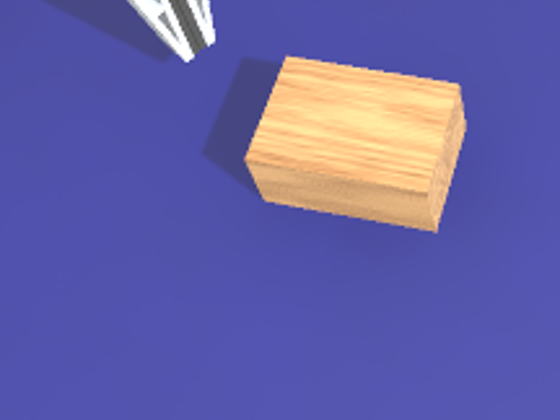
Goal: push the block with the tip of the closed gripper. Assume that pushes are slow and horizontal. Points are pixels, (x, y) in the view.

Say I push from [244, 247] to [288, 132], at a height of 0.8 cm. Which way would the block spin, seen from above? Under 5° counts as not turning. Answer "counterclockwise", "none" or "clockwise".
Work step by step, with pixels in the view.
In the view, it goes mostly up.
The center of mass is at [360, 143]. Projected to the push's height, it's at [363, 150].
The push's line passes left of the center of mass.
Pushing up, left of the center of mass, turns it clockwise.
Answer: clockwise
